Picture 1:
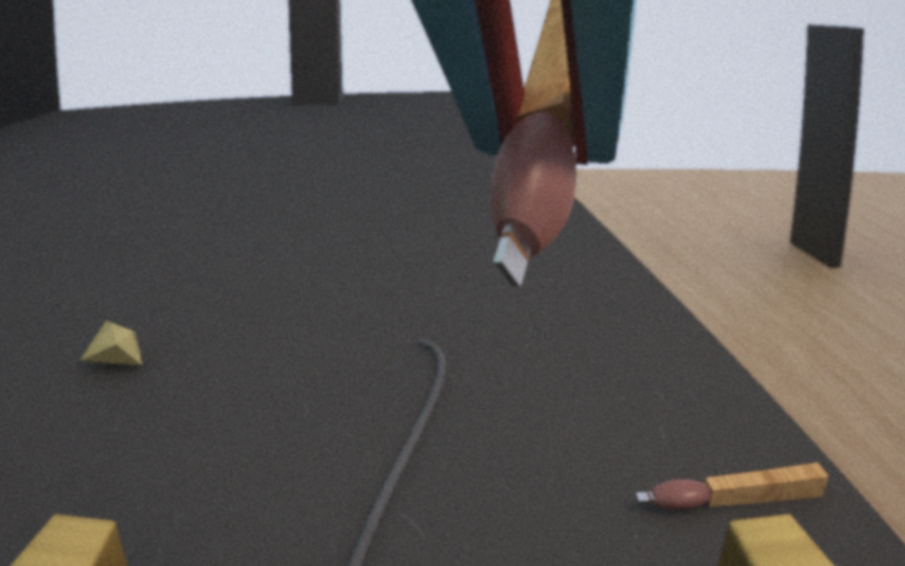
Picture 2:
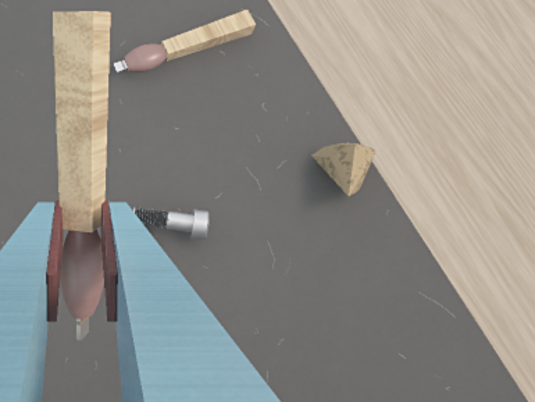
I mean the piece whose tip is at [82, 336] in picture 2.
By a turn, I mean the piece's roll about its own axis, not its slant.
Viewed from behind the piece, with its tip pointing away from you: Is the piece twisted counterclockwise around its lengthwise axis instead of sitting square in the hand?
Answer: no
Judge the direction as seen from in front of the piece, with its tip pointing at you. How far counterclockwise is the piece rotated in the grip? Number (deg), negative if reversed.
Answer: 23
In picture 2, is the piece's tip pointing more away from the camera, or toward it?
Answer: away
